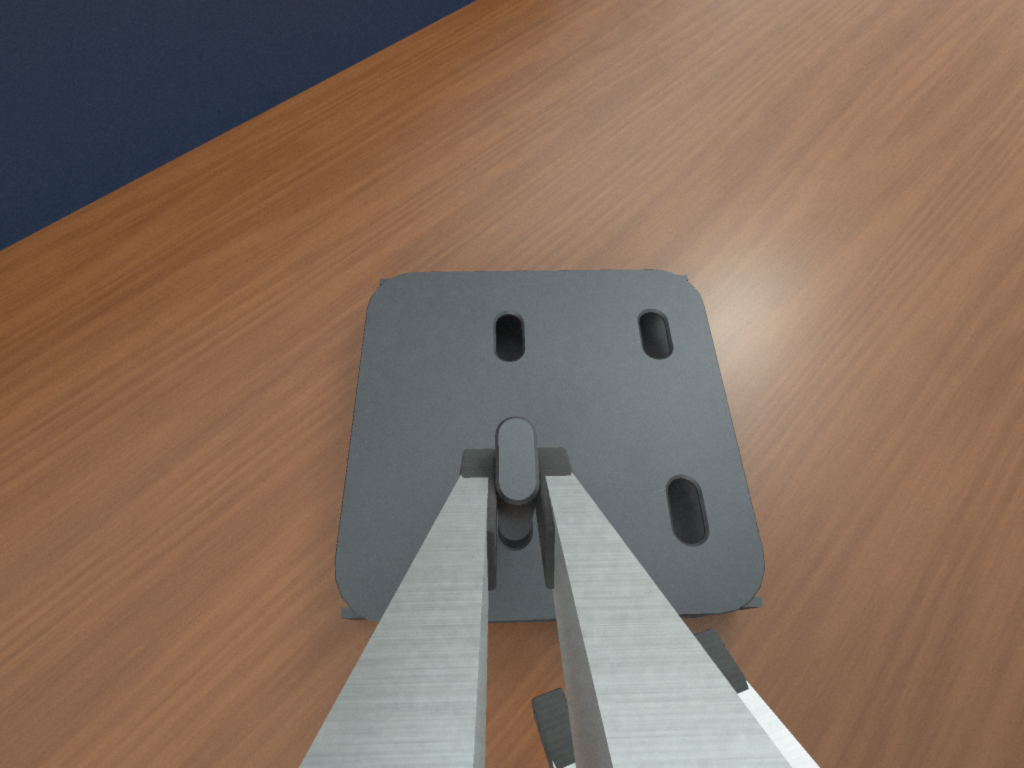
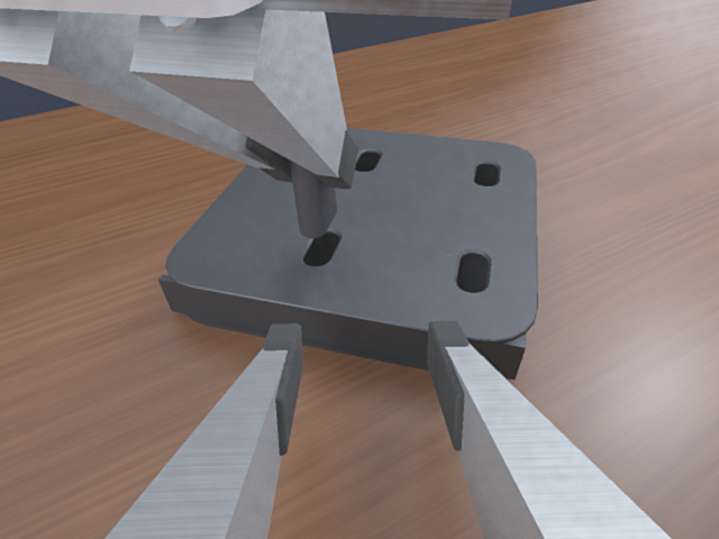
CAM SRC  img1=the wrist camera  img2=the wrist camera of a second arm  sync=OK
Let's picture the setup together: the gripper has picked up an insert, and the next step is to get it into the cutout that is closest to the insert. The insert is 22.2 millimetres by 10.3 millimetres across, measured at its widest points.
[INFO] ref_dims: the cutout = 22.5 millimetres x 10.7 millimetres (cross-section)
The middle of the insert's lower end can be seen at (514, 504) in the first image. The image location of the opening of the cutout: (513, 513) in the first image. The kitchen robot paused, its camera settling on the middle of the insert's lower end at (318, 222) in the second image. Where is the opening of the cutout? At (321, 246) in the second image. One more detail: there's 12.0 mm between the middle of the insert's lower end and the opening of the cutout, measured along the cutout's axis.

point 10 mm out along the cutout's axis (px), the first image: (514, 506)
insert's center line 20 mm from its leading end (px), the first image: (515, 487)
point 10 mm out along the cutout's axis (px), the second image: (319, 226)
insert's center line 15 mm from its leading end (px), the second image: (315, 188)
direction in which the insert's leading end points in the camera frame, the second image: [0.03, 0.75, 0.66]
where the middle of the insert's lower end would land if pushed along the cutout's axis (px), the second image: (321, 246)
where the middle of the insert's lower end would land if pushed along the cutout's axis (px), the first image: (513, 513)
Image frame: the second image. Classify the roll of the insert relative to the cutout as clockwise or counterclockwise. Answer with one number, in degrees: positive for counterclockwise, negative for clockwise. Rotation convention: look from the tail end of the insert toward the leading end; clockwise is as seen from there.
0
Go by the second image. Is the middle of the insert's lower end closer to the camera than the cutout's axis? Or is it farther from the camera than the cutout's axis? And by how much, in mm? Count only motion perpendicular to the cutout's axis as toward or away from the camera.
0.1 mm closer
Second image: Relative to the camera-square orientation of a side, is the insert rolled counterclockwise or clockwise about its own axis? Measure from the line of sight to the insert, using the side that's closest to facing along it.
clockwise
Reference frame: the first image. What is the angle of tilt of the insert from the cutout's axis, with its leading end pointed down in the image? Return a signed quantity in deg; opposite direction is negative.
0
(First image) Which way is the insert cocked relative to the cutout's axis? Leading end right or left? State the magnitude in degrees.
0 degrees
